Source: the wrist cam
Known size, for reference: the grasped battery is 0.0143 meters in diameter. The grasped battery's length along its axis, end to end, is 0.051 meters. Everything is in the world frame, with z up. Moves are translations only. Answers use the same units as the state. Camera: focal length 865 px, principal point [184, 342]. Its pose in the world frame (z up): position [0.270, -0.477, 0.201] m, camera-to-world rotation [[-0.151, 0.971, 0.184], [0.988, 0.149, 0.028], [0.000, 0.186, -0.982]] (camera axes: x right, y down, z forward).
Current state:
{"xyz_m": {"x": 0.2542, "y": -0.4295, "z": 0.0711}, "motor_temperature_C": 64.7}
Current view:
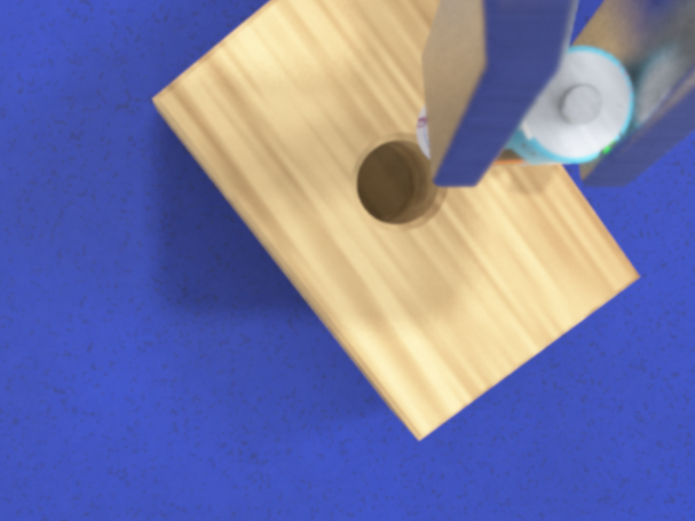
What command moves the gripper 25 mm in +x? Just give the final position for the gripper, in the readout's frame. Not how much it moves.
{"x": 0.2792, "y": -0.4295, "z": 0.0711}
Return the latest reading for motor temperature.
64.7 C
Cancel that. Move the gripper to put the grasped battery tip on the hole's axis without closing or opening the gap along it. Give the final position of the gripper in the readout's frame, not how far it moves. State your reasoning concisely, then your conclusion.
Now at {"x": 0.2542, "y": -0.4295, "z": 0.0711}
Move by {"x": 0.0108, "y": -0.0052, "z": 0.0000}
x: 0.2542 + 0.0108 = 0.2650
y: -0.4295 - 0.0052 = -0.4347
z: 0.0711 + 0.0000 = 0.0711
Answer: {"x": 0.2650, "y": -0.4347, "z": 0.0711}
